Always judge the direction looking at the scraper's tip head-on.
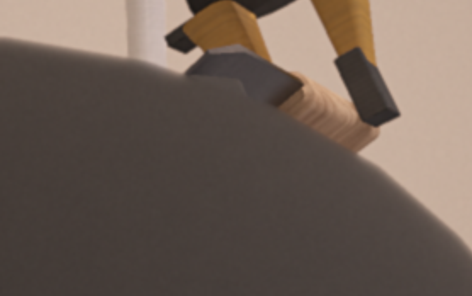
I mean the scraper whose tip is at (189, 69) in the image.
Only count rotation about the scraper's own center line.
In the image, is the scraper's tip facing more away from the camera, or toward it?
toward

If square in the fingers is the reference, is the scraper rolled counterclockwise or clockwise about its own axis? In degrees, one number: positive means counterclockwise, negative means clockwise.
13
